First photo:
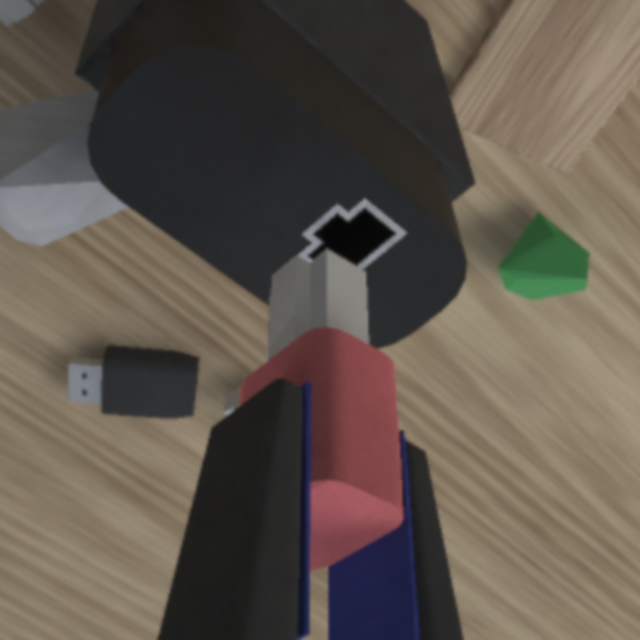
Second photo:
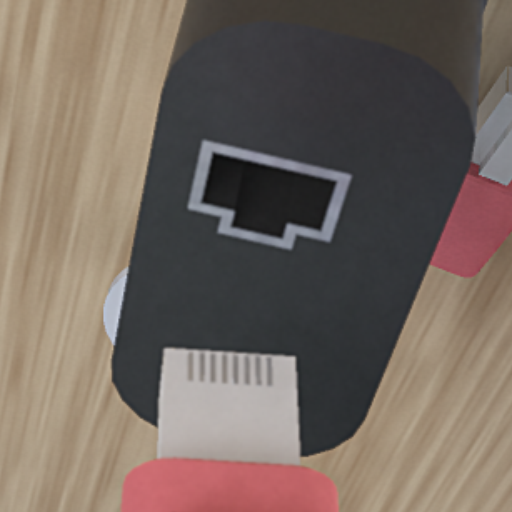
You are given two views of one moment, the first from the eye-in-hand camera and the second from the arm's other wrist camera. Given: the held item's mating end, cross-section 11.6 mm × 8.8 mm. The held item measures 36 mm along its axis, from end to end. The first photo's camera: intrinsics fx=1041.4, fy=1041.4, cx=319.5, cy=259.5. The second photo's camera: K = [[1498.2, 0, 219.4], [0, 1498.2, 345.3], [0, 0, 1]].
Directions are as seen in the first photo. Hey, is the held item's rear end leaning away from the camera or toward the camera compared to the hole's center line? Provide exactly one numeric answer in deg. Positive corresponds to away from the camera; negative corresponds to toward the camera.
+9

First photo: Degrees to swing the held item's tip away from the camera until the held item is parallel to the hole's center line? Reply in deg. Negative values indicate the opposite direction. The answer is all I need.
+9

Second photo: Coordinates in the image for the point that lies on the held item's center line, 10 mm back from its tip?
(226, 461)

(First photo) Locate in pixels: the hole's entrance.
(351, 244)

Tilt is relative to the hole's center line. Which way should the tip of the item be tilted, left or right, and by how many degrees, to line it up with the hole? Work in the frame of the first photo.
Left, 3 degrees

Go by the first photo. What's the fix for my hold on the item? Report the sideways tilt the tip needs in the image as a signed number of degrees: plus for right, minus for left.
-3°

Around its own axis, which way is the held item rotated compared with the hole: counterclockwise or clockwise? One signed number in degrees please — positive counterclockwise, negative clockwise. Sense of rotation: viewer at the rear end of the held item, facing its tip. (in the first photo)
+5

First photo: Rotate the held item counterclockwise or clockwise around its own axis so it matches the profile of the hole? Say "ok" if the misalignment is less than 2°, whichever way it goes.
clockwise

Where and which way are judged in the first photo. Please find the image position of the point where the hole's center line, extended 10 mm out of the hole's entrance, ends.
(356, 287)

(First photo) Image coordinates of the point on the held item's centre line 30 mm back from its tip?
(316, 483)

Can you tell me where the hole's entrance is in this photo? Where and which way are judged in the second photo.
(268, 191)

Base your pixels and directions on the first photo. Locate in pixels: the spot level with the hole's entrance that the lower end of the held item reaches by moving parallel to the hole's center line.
(312, 212)

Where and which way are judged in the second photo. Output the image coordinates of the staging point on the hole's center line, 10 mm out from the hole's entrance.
(253, 268)

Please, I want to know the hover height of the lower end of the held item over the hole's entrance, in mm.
16 mm

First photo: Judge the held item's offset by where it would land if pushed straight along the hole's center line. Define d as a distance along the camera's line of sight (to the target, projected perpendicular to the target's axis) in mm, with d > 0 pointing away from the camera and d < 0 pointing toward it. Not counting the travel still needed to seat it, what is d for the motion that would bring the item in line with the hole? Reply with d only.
6

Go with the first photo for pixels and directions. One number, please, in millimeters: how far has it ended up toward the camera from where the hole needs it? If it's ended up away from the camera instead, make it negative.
+6 mm

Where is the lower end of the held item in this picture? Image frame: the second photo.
(226, 375)

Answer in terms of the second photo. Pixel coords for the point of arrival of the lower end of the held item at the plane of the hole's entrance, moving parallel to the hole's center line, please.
(250, 250)

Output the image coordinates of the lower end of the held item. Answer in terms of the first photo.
(317, 282)

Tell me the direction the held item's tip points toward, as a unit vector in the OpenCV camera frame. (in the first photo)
[0.00, -0.72, 0.69]
